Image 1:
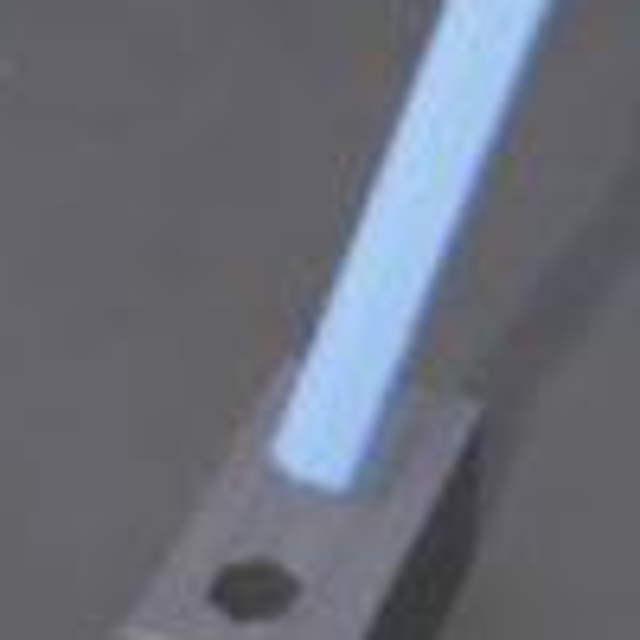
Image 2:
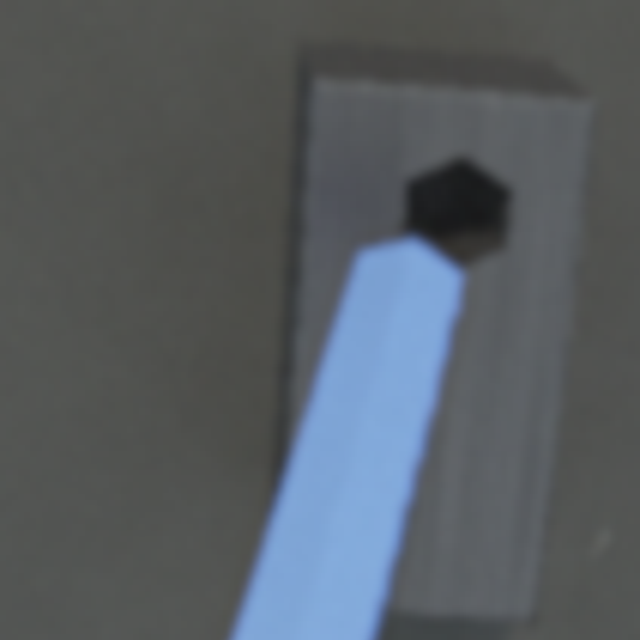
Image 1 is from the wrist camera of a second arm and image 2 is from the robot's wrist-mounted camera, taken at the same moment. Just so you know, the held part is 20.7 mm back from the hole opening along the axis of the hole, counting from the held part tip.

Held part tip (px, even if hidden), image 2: (407, 285)

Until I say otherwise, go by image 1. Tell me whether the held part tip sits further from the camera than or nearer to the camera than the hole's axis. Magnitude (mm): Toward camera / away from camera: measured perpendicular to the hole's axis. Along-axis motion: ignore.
0 mm

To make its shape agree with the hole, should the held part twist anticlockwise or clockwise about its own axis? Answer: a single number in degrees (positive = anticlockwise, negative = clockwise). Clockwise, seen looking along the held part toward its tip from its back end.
+3
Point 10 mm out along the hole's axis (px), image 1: (253, 533)
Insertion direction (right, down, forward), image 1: [0.04, 0.66, 0.75]
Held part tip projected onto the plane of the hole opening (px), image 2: (387, 234)
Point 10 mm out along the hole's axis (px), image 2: (469, 236)
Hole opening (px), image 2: (457, 214)

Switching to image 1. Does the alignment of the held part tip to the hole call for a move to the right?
No

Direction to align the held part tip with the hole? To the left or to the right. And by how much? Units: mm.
8 mm left

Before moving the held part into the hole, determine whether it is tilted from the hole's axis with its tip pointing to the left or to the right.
Left

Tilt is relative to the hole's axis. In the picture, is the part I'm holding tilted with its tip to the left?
Yes
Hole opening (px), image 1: (254, 590)
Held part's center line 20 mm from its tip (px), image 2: (369, 417)
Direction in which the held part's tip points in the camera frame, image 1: [-0.32, 0.80, 0.52]
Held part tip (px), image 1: (313, 468)

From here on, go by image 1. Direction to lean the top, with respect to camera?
Toward the camera.

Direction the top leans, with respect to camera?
Away from the camera.
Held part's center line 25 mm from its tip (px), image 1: (387, 285)
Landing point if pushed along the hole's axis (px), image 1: (313, 590)

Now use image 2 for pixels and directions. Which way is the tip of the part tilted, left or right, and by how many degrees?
Right, 14 degrees

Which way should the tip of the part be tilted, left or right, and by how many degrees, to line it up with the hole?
Left, 14 degrees
